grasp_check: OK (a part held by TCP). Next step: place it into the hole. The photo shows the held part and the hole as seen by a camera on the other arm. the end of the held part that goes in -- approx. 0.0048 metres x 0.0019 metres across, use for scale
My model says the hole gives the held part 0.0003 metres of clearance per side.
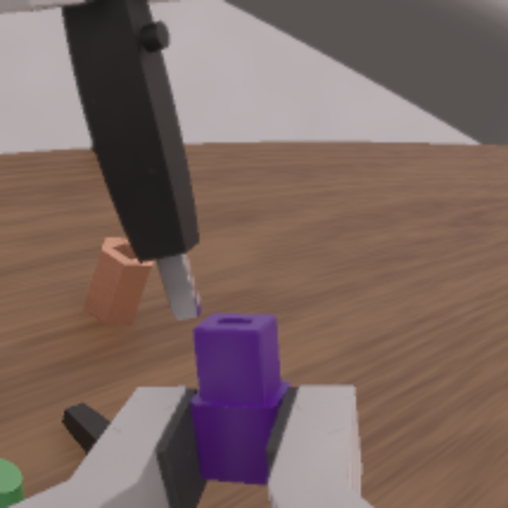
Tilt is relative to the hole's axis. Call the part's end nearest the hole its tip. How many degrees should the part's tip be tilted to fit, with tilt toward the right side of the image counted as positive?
-11.5°

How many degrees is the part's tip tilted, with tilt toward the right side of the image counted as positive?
11.5°

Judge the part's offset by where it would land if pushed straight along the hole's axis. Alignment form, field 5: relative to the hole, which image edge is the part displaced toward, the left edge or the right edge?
Left edge

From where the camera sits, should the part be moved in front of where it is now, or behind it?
in front

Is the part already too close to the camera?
No

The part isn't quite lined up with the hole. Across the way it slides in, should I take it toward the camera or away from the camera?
toward
